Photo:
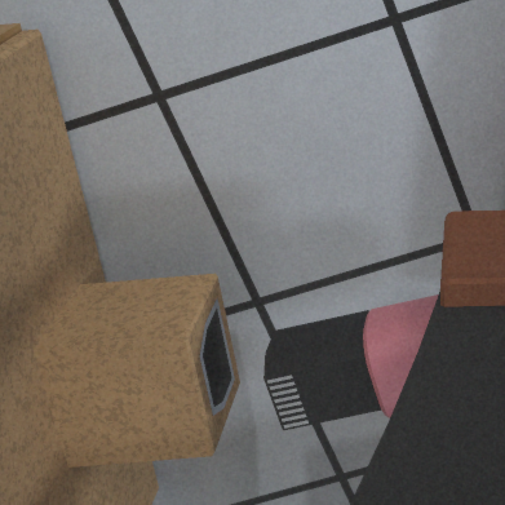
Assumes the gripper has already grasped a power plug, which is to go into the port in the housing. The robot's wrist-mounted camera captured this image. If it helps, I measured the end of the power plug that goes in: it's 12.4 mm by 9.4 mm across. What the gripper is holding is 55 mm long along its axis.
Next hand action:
Swing the power plug's back end 7° toward the bottom of the picture and 5° away from the viewer, pivoting on its tip. Roll it 2° anticlockwise, as seen from its back end. Move the power plug 4.0 mm toward the top of the picture and 8.4 mm away from the viewer. Then push it straight in.
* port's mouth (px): (216, 361)
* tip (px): (279, 385)
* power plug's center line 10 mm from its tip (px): (346, 370)
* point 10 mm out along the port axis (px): (281, 356)
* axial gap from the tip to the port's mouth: 11.6 mm
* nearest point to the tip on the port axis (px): (292, 355)
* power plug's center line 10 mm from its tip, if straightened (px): (349, 379)
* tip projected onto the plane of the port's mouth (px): (198, 391)
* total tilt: 9°
